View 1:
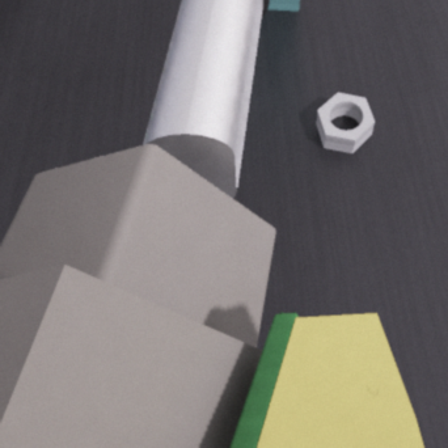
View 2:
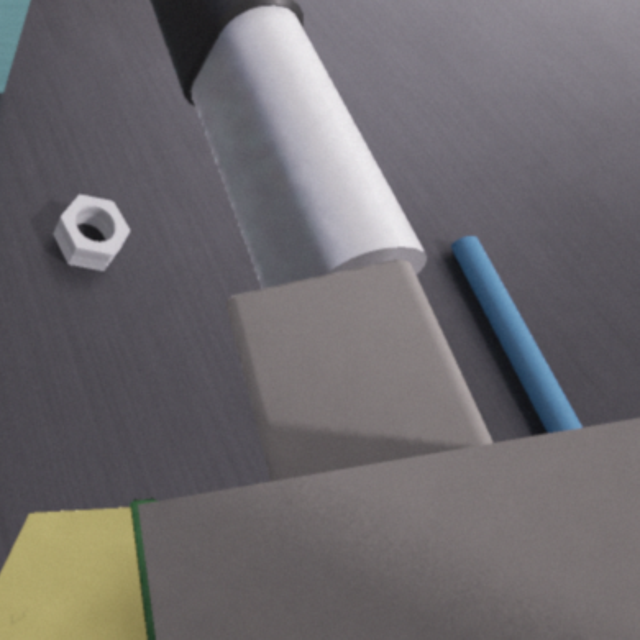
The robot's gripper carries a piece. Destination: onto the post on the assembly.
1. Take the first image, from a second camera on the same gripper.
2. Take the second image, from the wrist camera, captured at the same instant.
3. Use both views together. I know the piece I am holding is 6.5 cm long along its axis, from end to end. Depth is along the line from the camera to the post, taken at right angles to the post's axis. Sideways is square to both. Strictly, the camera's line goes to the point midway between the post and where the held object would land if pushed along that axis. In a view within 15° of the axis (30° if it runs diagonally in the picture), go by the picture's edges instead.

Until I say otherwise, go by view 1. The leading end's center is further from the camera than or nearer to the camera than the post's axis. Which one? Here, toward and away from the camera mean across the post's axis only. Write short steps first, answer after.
View 1: leading end at (167, 203), post at (191, 174)
View 2: leading end at (324, 334), post at (348, 297)
Let g be the gap along the axis, d the offset away from view 1's camera, and s the offset to the right in view 1
s ≈ -1.7 mm
In view 1 it looks 2.9 mm out along the axis: 0.89 g + 0.46 d + 0.01 s = 2.9
In view 2 it looks -2.9 mm across the axis (right is positive): -0.76 d + 0.65 s = -2.9
Solving: g = 2.1 mm, d = 2.4 mm
=> Further

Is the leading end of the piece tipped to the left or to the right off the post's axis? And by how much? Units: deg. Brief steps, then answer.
Leading end at (167, 203)
10 mm back along its center line: (133, 313)
If it were straight, that would be at (142, 313)
The difference has a component of 9.7 px to the left
At about 12.68 px/mm, that's 9.7 / 12.68 = 0.8 mm
Its rear end leans asin(0.8 / 10) = 5° that way, so its leading end points to the right
=> Right, 5°

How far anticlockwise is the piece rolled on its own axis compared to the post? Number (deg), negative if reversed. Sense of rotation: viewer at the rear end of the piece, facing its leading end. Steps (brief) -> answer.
Across its leading end, its midline runs from (90, 156) to (227, 241)
Matched to the post, that would run from (155, 151) to (176, 245)
So it's rolled about 32° anticlockwise
=> +32

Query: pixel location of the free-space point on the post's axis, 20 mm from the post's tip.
(143, 415)

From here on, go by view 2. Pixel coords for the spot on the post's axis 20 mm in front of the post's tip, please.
(483, 599)

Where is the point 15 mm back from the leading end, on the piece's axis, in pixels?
(400, 555)

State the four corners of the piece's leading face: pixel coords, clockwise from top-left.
(222, 295), (409, 254), (408, 366), (259, 395)

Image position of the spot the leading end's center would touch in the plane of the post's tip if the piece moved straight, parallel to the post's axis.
(314, 309)

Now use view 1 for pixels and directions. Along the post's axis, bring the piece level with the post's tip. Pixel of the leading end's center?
(171, 184)
